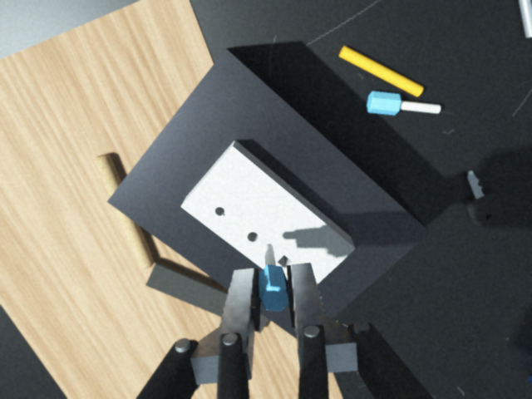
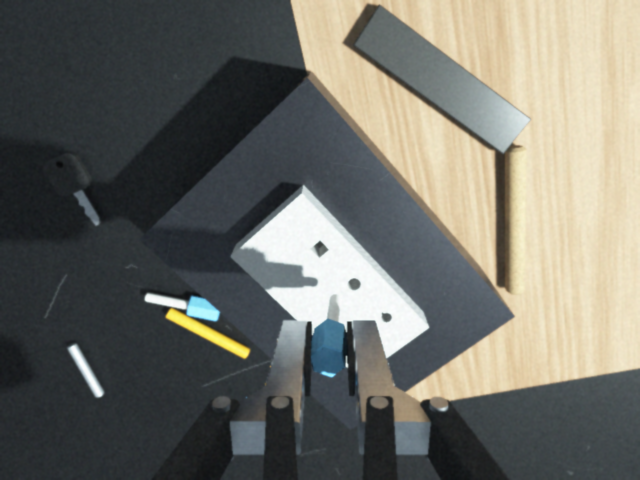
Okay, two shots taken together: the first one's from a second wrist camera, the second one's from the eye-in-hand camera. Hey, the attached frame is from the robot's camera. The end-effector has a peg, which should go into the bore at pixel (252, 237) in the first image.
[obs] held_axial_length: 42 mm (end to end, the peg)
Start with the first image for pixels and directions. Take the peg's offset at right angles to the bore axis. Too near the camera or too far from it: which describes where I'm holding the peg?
Too near the camera.
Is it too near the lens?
Yes
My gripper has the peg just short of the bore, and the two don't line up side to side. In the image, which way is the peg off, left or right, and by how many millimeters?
Right, 7.8 mm
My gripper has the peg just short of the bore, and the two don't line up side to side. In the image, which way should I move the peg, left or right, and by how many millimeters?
Left, 7.8 mm
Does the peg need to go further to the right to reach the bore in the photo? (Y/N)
N
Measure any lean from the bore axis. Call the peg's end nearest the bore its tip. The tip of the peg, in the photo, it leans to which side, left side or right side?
left
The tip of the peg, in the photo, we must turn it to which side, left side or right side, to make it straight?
right
